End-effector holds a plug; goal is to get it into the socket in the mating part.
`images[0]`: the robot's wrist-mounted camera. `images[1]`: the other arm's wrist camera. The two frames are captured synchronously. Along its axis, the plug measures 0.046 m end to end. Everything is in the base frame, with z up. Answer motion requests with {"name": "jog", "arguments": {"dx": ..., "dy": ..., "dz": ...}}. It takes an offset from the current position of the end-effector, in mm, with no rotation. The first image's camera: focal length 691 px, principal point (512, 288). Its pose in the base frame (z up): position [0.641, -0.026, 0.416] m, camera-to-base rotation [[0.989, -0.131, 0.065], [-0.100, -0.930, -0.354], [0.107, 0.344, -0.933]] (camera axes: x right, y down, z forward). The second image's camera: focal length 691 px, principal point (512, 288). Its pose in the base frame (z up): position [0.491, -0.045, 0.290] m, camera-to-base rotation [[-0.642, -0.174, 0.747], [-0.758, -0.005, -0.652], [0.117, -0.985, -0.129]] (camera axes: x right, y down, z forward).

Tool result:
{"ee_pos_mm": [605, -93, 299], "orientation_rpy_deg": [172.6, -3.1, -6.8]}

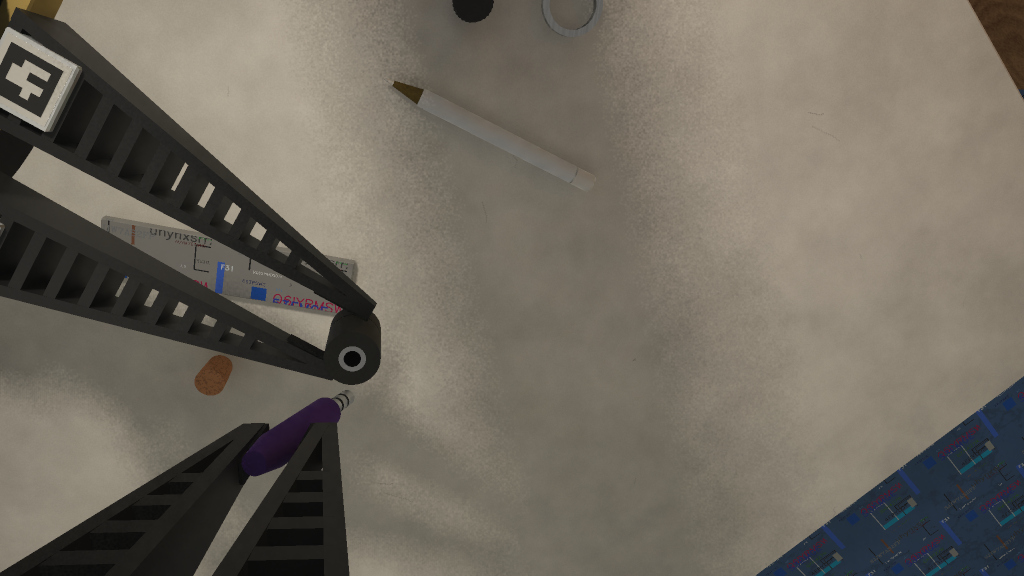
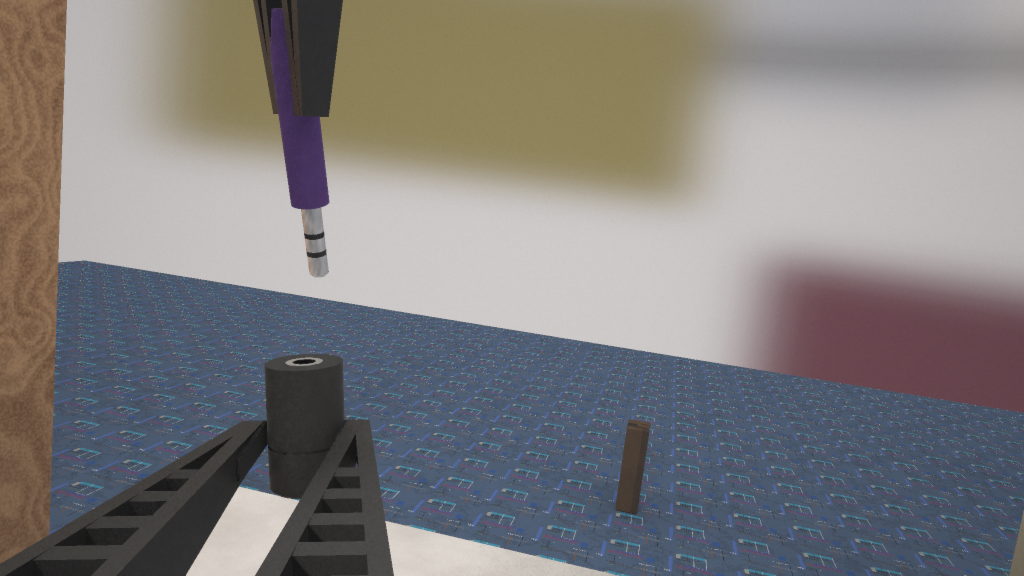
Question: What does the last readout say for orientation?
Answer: [172.6, -3.1, -6.8]
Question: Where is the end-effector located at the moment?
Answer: [605, -93, 299]
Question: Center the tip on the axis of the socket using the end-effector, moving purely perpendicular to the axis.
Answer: {"name": "jog", "arguments": {"dx": 1, "dy": 3, "dz": 0}}
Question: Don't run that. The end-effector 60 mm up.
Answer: {"name": "jog", "arguments": {"dx": 0, "dy": 0, "dz": 60}}
